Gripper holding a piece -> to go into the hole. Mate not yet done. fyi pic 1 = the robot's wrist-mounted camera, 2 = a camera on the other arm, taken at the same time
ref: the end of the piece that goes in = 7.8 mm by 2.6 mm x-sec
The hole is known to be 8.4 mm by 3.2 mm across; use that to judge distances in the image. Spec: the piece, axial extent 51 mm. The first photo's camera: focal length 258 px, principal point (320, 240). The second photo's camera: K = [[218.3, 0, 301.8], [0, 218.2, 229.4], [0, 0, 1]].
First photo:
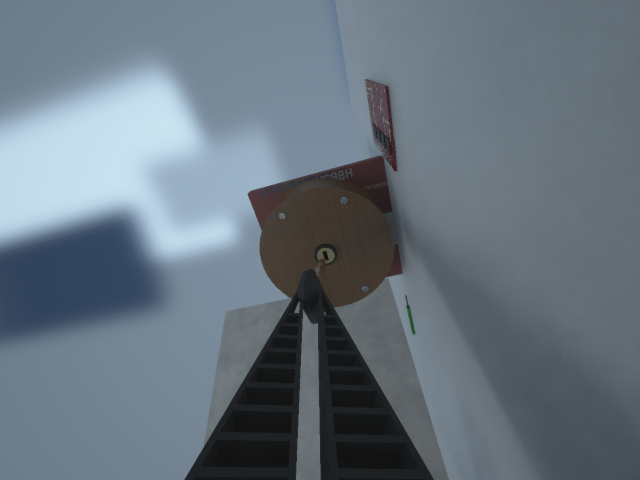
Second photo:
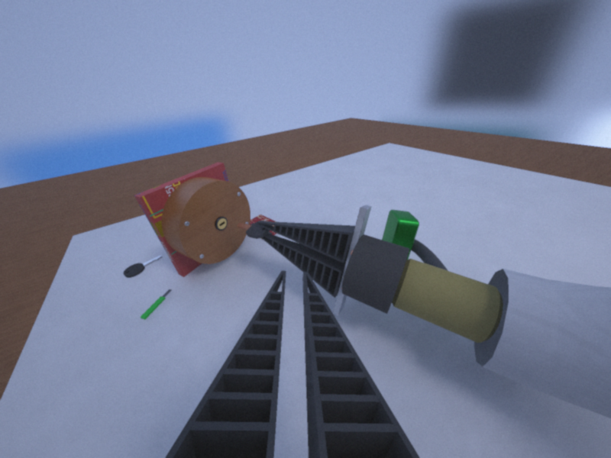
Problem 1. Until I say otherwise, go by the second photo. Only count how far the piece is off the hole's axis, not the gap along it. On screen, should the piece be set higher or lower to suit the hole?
lower

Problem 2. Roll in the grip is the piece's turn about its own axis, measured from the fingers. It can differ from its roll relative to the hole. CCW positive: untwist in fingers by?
-28°

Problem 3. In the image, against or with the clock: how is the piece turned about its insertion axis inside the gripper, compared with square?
against the clock

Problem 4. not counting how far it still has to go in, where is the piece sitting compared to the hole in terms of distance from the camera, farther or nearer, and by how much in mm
farther, 5.4 mm

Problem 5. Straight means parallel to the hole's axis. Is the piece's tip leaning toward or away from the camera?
It's leaning away from the camera.

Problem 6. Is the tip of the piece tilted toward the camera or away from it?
away

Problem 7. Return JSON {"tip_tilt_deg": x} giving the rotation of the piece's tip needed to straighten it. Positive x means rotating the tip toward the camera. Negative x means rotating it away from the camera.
{"tip_tilt_deg": 8}

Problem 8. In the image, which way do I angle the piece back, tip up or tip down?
Tip up

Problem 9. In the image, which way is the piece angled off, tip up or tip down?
Tip down
